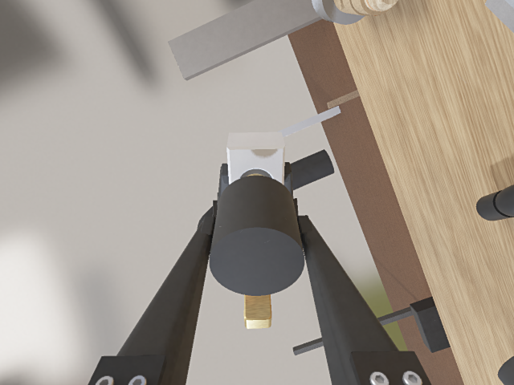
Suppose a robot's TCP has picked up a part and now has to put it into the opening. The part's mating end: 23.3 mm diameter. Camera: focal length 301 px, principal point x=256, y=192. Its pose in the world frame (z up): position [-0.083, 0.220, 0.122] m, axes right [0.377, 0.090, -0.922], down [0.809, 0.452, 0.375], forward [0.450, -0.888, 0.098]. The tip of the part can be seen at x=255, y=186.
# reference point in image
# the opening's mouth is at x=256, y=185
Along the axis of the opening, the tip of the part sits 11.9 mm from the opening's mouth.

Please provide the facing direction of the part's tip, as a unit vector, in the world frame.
[-0.06, -0.99, -0.11]
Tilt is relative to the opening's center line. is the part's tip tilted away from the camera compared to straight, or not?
no
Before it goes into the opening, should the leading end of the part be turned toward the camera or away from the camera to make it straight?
away
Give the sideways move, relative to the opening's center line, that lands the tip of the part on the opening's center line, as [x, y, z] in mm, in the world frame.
[5.3, -0.3, 1.7]
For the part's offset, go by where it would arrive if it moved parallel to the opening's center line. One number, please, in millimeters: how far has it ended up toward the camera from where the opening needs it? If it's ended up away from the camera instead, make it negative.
+6 mm
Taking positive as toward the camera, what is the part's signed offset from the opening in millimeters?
+6 mm
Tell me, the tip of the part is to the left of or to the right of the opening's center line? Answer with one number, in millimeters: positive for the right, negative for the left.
0
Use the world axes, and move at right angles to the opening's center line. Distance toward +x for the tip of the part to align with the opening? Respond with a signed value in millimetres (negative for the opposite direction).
5
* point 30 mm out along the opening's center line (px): x=257, y=209
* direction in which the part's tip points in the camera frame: [-0.01, -0.54, 0.84]
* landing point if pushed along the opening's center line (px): x=255, y=178
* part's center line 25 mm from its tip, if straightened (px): x=256, y=208
